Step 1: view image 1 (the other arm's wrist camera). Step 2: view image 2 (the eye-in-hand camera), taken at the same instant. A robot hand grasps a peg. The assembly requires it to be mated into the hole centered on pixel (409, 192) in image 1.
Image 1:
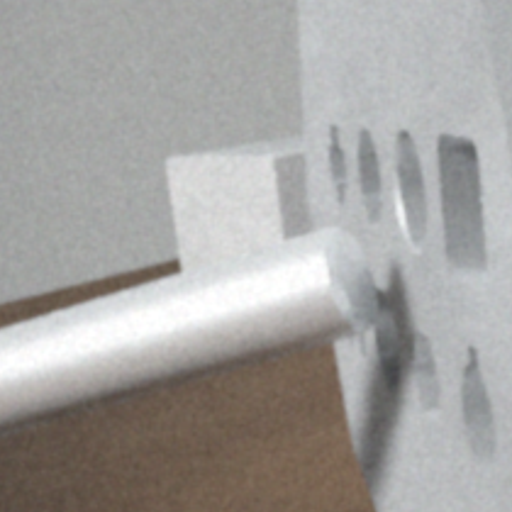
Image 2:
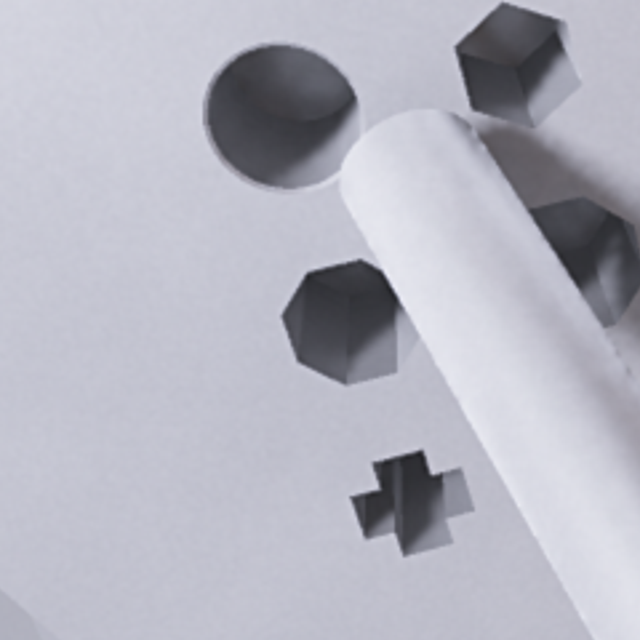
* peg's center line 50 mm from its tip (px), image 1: (15, 379)
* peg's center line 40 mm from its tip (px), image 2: (601, 480)
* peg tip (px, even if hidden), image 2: (406, 160)
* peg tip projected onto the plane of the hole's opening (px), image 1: (407, 271)
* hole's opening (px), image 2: (285, 119)
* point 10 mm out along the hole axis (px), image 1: (325, 201)
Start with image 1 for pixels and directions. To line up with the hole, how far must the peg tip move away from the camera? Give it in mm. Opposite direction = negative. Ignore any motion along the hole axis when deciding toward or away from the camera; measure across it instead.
-6
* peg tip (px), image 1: (357, 277)
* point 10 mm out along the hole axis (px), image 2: (279, 149)
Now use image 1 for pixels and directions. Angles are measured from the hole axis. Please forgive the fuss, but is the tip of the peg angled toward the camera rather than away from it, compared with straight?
Yes
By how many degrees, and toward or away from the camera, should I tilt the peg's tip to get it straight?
32 degrees, away from the camera.
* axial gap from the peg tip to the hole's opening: 6 mm
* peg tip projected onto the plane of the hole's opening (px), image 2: (405, 141)
